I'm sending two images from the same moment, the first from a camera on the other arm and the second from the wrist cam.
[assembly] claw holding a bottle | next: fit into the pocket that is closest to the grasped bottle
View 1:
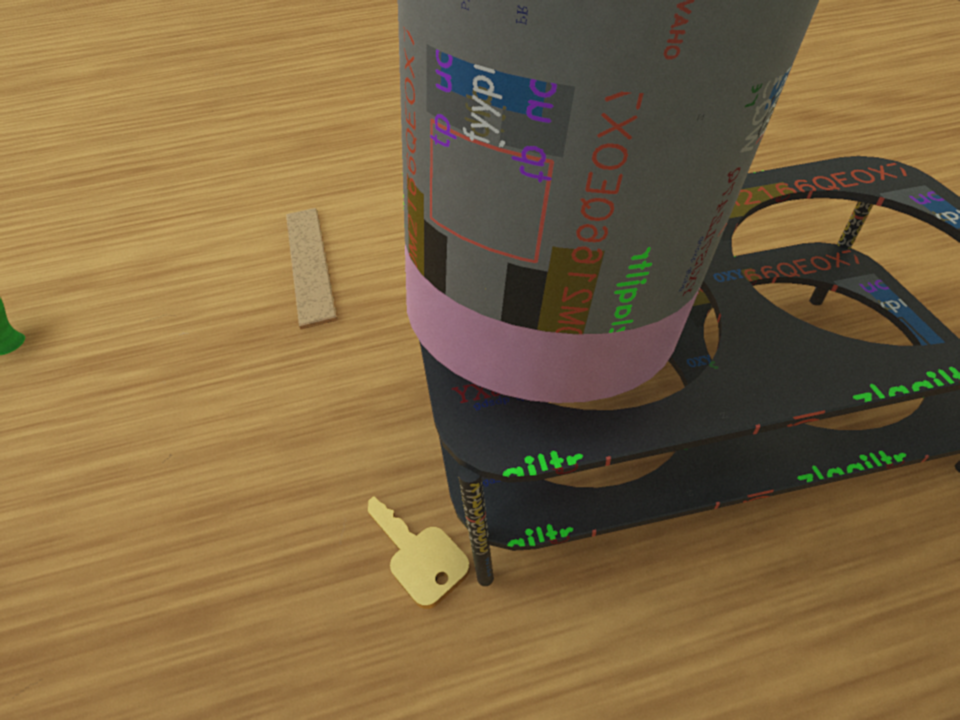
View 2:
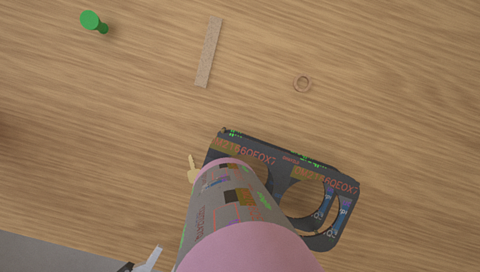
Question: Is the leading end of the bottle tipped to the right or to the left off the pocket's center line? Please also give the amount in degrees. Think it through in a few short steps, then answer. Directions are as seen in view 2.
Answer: Leading end at (226, 188)
50 mm back along its center line: (231, 216)
If it were straight, that would be at (221, 216)
The difference has a component of 10.2 px to the right
At about 1.36 px/mm, that's 10.2 / 1.36 = 7.5 mm
Its back end leans asin(7.5 / 50) = 9° that way, so its leading end points to the left
So: 9° left

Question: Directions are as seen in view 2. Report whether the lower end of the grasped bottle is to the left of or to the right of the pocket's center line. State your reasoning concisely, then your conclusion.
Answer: Leading end at (226, 188), pocket at (241, 185)
Gap along the axis ≈ 8.9 mm
Pushed straight in, it lands at (226, 185)
Its miss has a component of 15.1 px to the left
Scale that way ≈ 0.96 px/mm
Offset = 15.1 / 0.96 = 15.7 mm
So: left
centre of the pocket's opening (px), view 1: (589, 308)
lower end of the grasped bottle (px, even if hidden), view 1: (540, 308)
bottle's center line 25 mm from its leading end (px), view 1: (557, 216)
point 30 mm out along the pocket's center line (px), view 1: (599, 211)
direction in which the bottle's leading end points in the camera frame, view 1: [-0.07, 0.71, 0.70]
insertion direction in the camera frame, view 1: [0.06, 0.66, 0.75]
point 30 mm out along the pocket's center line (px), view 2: (242, 198)
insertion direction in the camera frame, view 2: [-0.02, -0.13, 0.99]
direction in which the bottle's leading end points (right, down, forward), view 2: [-0.17, -0.14, 0.98]
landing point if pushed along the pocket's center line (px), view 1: (540, 333)

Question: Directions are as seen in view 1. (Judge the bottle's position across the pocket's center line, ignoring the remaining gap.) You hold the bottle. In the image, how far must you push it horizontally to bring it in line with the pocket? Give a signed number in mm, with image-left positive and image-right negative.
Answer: -12.2 mm

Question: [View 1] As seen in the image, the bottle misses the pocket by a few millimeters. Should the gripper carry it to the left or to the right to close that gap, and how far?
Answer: To the right, 12.2 mm

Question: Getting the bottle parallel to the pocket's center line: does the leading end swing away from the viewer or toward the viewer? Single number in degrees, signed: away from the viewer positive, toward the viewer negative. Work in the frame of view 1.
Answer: 5
